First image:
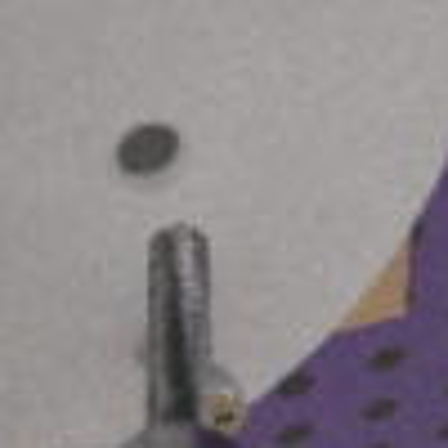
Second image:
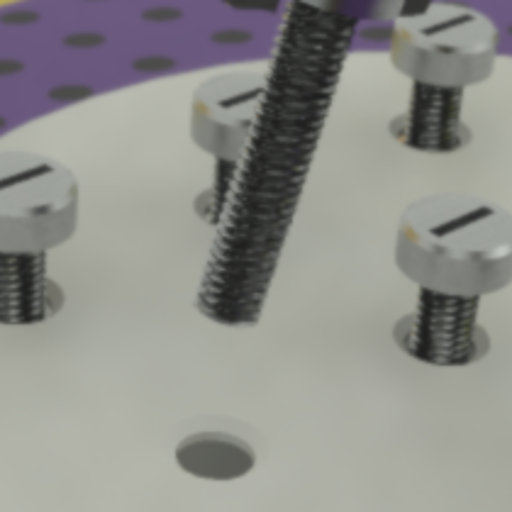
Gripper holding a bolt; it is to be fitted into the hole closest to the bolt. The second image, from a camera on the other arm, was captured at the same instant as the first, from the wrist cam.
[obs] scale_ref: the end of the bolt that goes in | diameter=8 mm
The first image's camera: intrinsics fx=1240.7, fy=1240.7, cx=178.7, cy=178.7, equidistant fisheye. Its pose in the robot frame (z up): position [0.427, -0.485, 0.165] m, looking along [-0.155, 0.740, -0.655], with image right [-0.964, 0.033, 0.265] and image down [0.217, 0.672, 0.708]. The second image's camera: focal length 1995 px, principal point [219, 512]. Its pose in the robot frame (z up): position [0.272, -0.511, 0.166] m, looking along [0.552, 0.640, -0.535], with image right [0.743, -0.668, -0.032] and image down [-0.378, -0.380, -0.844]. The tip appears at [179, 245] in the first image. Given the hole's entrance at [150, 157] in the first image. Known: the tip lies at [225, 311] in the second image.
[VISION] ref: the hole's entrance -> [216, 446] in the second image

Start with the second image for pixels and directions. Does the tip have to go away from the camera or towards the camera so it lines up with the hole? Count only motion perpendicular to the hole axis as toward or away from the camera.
Towards
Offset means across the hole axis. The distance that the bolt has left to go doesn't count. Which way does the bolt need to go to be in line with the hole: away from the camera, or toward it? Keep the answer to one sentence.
It needs to go toward the camera.
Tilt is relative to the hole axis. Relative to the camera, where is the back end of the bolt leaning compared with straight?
Away from the camera
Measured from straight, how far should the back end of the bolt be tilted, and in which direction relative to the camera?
9°, toward the camera
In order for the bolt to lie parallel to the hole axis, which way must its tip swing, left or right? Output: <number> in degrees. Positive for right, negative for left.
+12
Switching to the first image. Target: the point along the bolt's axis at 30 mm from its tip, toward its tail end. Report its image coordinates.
[179, 416]
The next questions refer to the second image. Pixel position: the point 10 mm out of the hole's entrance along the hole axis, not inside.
[222, 377]
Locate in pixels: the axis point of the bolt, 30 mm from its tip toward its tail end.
[306, 61]
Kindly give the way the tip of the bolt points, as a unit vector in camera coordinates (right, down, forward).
[-0.28, 0.83, 0.49]
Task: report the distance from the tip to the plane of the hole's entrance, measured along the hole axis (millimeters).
18.0 mm
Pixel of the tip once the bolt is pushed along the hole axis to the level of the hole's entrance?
[213, 439]
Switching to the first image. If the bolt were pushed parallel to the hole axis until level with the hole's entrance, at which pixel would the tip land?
[146, 165]
